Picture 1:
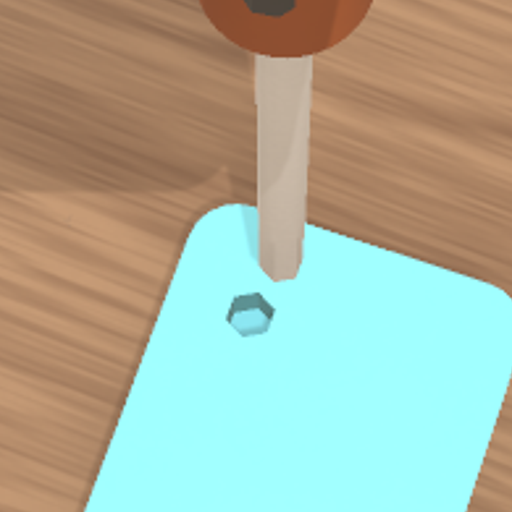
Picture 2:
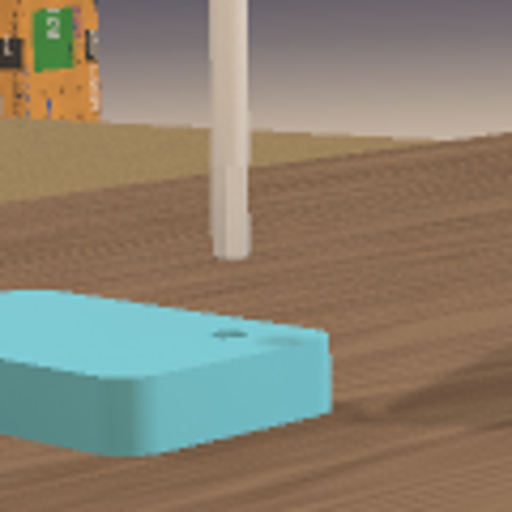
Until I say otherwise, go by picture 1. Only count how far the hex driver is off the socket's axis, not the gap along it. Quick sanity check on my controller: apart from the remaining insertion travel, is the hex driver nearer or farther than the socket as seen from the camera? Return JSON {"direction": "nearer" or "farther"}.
{"direction": "farther"}
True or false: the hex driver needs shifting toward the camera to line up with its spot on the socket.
True
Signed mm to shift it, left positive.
3 mm
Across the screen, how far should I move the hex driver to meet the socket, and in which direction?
3 mm to the left
